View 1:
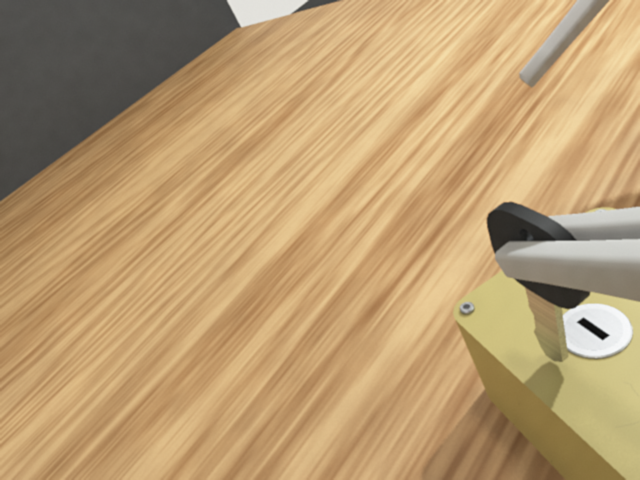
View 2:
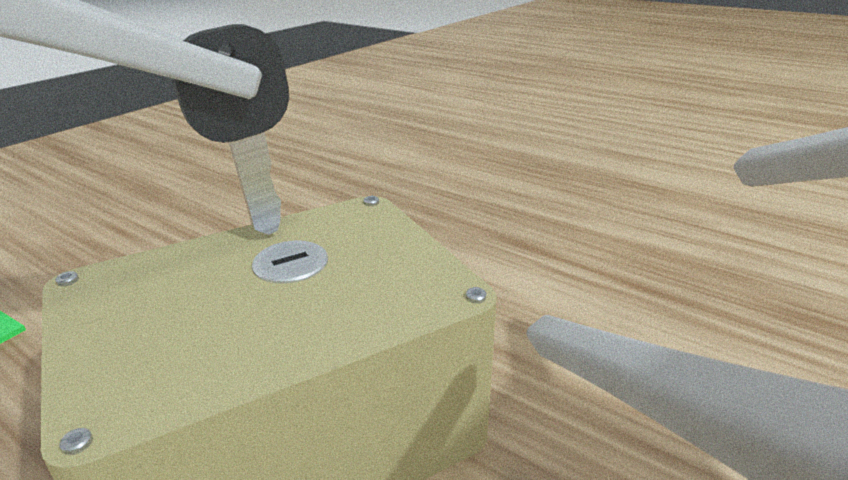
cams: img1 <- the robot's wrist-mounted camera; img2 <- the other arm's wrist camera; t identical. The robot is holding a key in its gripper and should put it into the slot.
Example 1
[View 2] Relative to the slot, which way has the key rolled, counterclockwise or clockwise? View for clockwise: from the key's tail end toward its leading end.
counterclockwise

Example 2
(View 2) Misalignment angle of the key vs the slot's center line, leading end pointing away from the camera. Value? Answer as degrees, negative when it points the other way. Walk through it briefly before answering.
If it were straight, the key would be seen about 62° from end-on
It's seen about 60° from end-on
Its tail end leans 62 - 60 = 2° toward the camera, so its leading end points away from the camera
Answer: 2

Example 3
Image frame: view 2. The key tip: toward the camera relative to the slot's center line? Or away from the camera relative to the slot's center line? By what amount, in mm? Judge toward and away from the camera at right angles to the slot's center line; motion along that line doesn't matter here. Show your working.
View 2: leading end at (271, 231), slot at (290, 258)
View 1: leading end at (552, 355), slot at (592, 328)
Let g be the gap along the axis, d the offset away from view 2's camera, and s the offset to the right in view 2
s ≈ -3.6 mm
In view 2 it looks 8.3 mm out along the axis: 0.85 g + 0.52 d + 0.01 s = 8.3
In view 1 it looks -11.2 mm across the axis (right is positive): -0.91 d - 0.42 s = -11.2
Solving: g = 1.3 mm, d = 14.0 mm
Answer: away, 14.0 mm

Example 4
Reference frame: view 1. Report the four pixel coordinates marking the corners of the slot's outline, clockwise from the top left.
(576, 322), (583, 317), (610, 335), (602, 341)

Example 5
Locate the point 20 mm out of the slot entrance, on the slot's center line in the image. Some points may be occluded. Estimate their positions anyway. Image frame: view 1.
(583, 280)

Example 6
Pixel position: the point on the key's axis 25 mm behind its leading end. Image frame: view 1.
(543, 299)

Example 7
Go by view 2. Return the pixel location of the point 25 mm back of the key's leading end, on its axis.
(249, 147)

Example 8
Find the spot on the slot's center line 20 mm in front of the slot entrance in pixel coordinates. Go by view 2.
(279, 188)

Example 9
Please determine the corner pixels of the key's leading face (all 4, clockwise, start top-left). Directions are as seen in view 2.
(265, 231), (274, 227), (277, 231), (268, 234)

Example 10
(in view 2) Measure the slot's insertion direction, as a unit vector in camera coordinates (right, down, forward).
[0.01, 0.86, 0.51]

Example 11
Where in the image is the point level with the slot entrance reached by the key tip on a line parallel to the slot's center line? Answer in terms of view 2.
(271, 235)

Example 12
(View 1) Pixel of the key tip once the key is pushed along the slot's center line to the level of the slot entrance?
(553, 358)

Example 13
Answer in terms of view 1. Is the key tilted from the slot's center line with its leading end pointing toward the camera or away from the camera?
away

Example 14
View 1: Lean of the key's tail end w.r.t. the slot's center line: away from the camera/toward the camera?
toward
